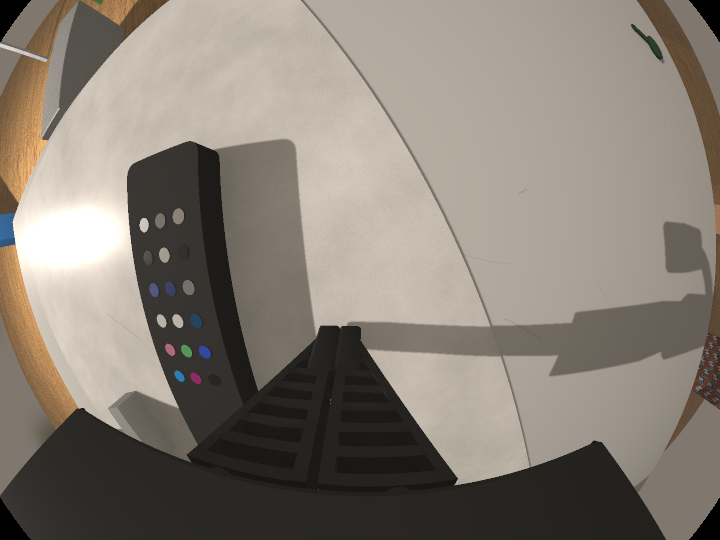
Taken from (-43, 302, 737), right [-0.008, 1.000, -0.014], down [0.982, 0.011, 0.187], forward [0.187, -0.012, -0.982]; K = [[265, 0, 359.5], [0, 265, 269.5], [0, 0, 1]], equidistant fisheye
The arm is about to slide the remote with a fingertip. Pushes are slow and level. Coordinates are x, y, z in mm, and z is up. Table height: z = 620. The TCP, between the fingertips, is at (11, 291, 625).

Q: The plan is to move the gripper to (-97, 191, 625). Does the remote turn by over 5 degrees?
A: Yes.

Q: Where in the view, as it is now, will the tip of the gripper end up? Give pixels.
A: (159, 132)
